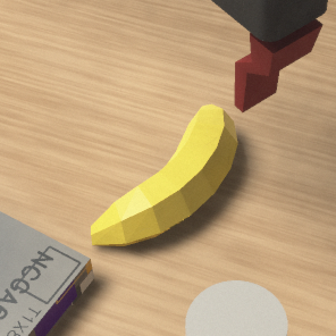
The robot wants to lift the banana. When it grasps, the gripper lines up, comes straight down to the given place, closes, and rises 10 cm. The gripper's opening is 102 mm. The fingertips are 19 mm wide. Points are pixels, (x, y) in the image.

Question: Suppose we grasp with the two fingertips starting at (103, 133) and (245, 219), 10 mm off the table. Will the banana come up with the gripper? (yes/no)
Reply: yes
